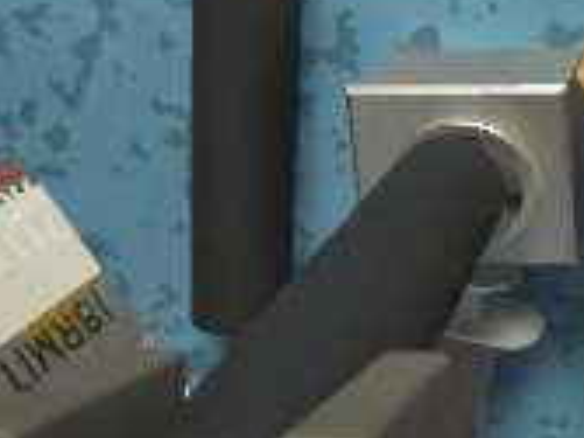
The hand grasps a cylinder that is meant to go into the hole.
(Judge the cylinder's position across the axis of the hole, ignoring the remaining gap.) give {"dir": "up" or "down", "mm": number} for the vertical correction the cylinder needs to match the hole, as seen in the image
{"dir": "down", "mm": 5.1}

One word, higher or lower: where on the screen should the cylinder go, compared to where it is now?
lower

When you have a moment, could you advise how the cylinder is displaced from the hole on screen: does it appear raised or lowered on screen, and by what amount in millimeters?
Raised, 5.1 mm
